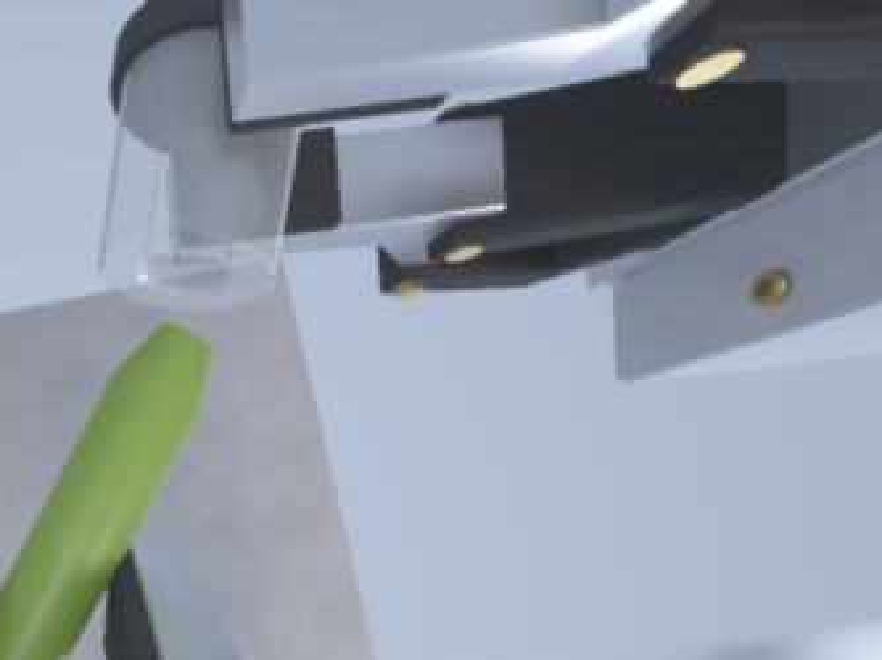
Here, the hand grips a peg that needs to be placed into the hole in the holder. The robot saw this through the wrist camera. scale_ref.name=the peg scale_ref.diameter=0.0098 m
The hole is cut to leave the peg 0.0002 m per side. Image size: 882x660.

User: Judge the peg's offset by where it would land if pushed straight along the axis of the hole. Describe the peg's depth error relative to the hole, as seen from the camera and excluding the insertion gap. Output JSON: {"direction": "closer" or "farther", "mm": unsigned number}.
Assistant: {"direction": "closer", "mm": 15.9}
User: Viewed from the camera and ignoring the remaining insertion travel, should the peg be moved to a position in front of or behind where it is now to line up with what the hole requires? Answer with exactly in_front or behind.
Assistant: behind
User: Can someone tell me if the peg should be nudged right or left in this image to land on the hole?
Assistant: It should be nudged left.
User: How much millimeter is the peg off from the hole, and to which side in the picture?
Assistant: 1.1 mm to the right
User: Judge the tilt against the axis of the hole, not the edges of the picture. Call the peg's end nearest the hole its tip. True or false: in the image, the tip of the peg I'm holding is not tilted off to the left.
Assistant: True
